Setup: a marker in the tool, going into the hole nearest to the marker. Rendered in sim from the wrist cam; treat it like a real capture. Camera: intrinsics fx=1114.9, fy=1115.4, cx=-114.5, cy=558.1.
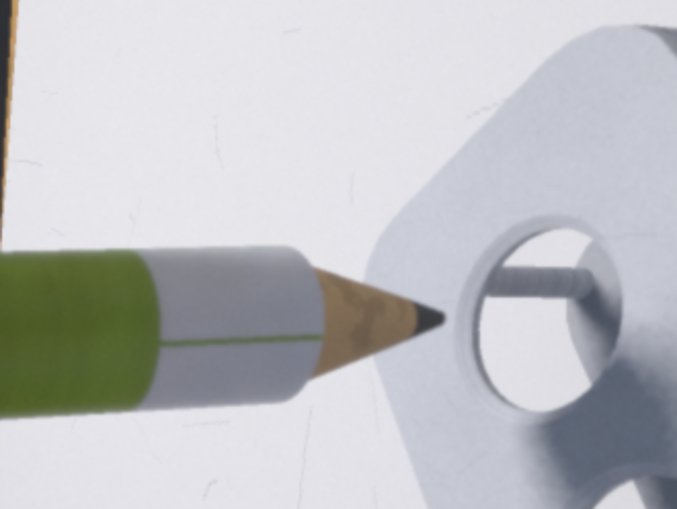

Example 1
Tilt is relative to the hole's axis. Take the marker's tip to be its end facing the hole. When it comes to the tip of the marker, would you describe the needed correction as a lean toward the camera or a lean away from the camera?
Away
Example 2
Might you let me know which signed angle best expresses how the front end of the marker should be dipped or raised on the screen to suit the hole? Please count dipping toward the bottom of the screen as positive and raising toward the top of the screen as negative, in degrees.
+2.6°
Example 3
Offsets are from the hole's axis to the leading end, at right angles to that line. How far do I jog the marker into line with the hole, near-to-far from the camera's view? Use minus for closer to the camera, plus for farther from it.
+1.3 mm
